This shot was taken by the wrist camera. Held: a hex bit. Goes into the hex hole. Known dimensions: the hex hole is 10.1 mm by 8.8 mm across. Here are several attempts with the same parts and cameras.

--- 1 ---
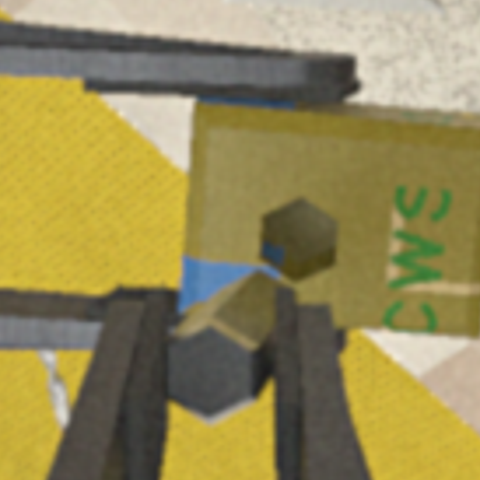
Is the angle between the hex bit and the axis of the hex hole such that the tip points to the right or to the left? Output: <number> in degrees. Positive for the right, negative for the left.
4.4
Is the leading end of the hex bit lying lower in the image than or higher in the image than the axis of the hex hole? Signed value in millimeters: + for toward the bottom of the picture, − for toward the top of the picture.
3.5
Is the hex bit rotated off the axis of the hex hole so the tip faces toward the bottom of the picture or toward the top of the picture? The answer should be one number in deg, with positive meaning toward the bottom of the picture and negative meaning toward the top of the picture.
4.2
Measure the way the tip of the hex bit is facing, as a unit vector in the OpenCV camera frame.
[0.12, -0.21, 0.97]
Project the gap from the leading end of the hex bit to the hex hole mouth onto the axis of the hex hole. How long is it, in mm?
Hard to tell when looking along the axis: roughly 6 to 27 mm. A look from the side would settle it.

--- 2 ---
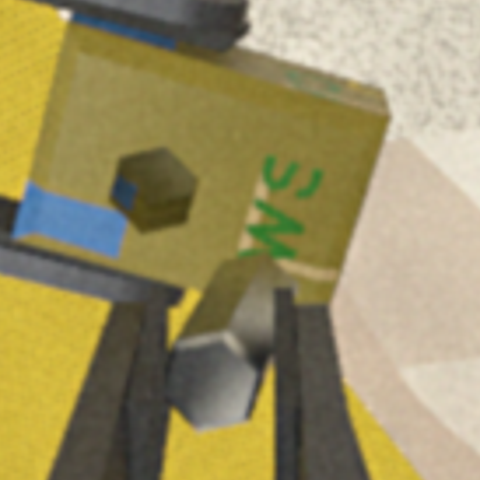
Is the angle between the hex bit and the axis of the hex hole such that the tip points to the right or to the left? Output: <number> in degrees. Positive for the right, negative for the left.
6.5
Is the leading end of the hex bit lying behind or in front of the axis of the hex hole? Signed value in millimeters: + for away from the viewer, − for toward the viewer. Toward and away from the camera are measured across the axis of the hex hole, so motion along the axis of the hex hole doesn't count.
6.2
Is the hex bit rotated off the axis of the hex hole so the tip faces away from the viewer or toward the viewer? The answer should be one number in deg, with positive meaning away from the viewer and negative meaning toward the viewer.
3.8
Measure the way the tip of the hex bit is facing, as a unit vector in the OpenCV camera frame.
[0.10, -0.30, 0.95]
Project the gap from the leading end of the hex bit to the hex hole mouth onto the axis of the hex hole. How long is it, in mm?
9.9 mm

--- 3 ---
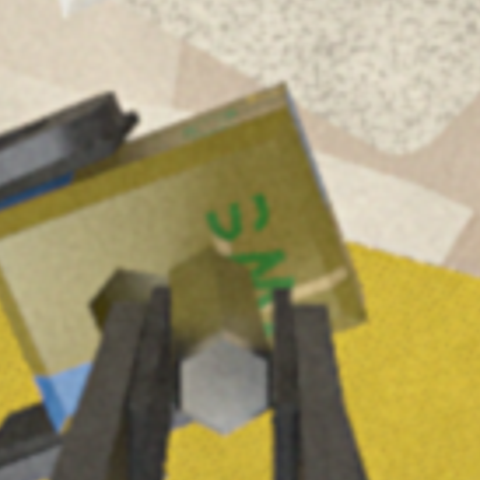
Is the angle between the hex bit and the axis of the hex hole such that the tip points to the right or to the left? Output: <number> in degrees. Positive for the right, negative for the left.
-3.6
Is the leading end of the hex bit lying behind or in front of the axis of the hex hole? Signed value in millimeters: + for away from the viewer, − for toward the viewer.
-3.7
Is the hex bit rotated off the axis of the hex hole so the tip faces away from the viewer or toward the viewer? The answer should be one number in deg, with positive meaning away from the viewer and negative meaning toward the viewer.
2.4
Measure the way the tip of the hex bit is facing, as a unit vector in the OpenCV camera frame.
[-0.08, -0.32, 0.94]
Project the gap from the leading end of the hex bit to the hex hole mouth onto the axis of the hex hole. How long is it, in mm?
0.7 mm

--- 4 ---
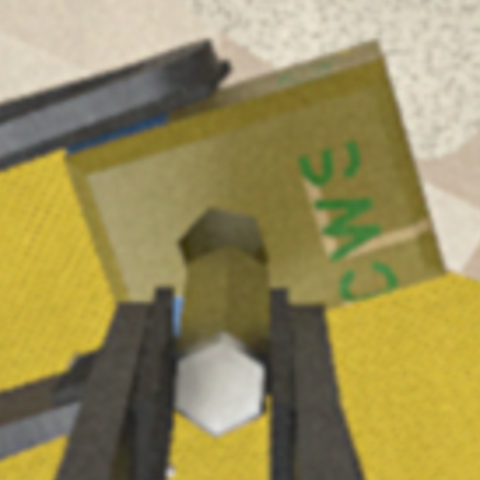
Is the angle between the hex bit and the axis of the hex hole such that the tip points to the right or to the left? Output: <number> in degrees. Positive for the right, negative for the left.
0.0
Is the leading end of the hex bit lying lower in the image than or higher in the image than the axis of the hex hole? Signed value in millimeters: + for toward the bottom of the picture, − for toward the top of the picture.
2.0
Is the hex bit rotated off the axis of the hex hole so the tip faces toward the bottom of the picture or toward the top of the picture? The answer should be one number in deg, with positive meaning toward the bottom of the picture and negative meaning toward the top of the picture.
0.0
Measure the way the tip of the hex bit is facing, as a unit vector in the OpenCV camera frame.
[-0.01, -0.33, 0.94]
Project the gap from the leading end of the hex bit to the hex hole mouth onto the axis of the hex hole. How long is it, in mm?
Hard to tell when looking along the axis: roughly 0 to 13 mm. A look from the side would settle it.

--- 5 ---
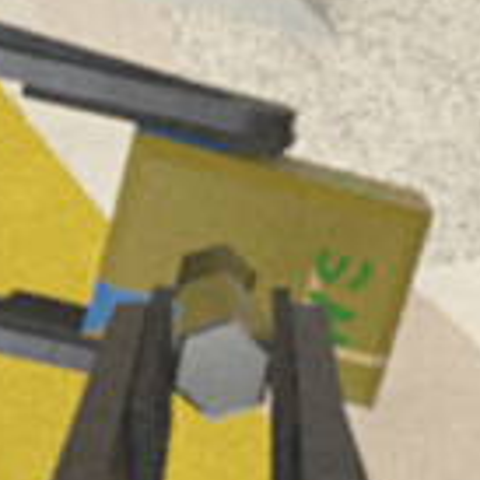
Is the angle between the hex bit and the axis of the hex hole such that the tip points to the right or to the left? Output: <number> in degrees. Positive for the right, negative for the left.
-1.7
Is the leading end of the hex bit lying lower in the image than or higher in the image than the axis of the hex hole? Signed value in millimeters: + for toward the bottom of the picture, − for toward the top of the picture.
-1.5
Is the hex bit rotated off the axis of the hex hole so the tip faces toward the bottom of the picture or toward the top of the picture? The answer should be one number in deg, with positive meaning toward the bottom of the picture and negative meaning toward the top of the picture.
5.8
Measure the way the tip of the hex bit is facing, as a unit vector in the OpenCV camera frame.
[-0.06, -0.20, 0.98]
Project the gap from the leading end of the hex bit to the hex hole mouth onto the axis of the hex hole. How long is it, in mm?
Hard to tell when looking along the axis: roughly 5 to 26 mm. A look from the side would settle it.

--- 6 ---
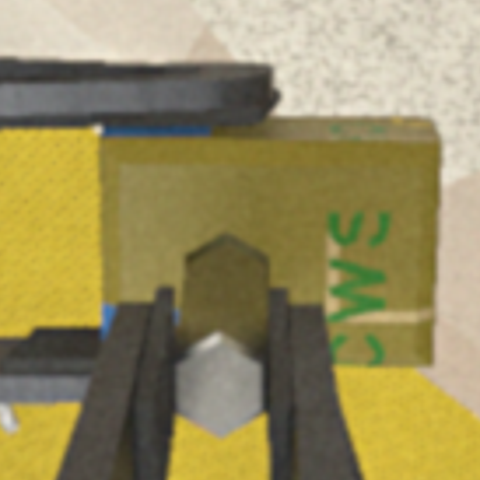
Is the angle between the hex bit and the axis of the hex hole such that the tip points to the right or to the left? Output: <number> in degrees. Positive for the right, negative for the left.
0.0
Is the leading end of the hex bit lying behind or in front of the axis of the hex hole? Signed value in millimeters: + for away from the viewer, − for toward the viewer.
0.0
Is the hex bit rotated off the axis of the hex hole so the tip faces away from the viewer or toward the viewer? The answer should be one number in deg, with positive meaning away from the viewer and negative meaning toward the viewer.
0.0
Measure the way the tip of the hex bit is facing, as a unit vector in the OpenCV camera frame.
[-0.01, -0.34, 0.94]
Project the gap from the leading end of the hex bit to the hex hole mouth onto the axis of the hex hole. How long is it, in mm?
2.9 mm

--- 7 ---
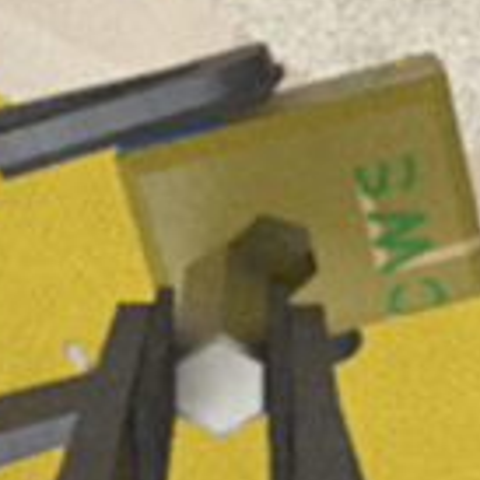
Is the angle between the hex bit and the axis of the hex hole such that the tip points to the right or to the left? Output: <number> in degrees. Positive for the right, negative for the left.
0.0
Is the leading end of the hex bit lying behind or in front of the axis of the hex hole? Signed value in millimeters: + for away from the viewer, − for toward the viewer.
1.8
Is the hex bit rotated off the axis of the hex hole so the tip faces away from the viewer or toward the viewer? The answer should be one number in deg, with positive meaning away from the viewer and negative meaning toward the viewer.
0.0
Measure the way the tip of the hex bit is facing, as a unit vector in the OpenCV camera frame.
[-0.01, -0.34, 0.94]
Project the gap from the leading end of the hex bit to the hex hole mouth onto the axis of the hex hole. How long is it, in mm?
4.7 mm
